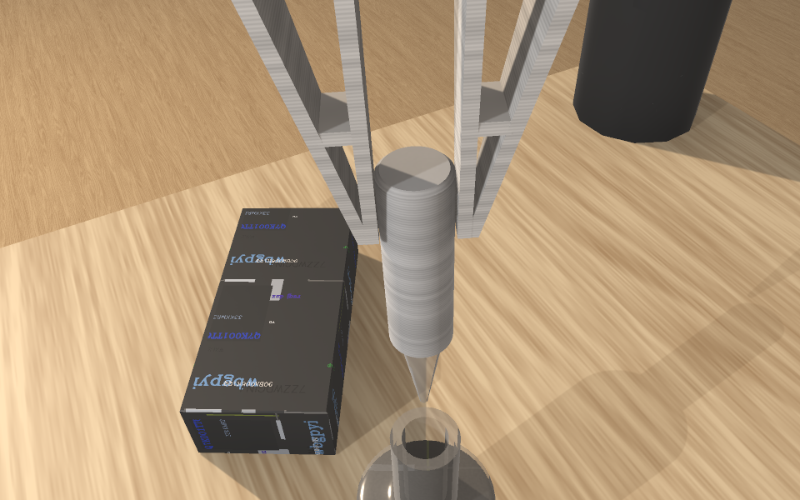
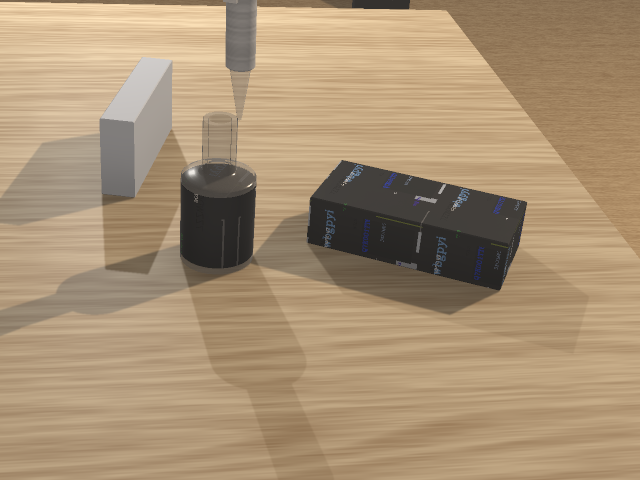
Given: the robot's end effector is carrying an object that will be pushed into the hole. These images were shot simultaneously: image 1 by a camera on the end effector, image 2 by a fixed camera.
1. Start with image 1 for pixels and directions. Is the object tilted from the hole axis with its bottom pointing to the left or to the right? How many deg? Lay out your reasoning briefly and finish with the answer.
Bottom at [423, 399]
50 mm back along its center line: [418, 275]
If it were straight, that would be at [422, 270]
The difference has a component of 3.6 px to the left
At about 4.55 px/mm, that's 3.6 / 4.55 = 0.8 mm
Its tail end leans asin(0.8 / 50) = 1° that way, so its bottom points to the right
Answer: right, 1°

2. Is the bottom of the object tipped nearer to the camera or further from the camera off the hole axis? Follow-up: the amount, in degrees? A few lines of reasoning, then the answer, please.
Bottom at [423, 399]
50 mm back along its center line: [418, 275]
If it were straight, that would be at [422, 270]
The difference has a component of 4.1 px nearer to the camera
At about 3.27 px/mm, that's 4.1 / 3.27 = 1.3 mm
Its tail end leans asin(1.3 / 50) = 1° that way, so its bottom points further from the camera
Answer: further, 1°

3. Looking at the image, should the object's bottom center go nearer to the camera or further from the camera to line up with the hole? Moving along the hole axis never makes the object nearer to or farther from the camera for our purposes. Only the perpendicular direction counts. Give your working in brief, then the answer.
Image 1: bottom at [423, 399], hole at [425, 437]
Image 2: bottom at [239, 119], hole at [220, 118]
Let g be the gap along the axis, d the offset away from image 1's camera, and s the offset to the right in image 1
s ≈ -0.3 mm
In image 1 it looks 10.1 mm out along the axis: 0.51 g + 0.86 d = 10.1
In image 2 it looks 0.0 mm out along the axis: 0.91 g - 0.16 d - 0.38 s = 0.0
Solving: g = 1.8 mm, d = 10.7 mm
Answer: nearer

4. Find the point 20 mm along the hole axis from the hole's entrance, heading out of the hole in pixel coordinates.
[424, 394]

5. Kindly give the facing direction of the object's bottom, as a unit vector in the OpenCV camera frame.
[0.05, 0.70, 0.71]

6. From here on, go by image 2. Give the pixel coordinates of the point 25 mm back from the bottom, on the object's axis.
[240, 74]

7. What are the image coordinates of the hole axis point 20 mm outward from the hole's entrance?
[221, 83]

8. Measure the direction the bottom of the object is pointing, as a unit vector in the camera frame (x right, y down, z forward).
[-0.05, 0.87, 0.48]

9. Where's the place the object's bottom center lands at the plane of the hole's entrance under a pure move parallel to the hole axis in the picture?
[239, 122]

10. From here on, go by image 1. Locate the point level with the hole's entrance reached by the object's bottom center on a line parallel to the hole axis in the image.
[423, 402]

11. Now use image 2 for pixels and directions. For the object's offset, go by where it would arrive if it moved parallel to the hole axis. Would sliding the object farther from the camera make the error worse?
No

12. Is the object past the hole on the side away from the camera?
No
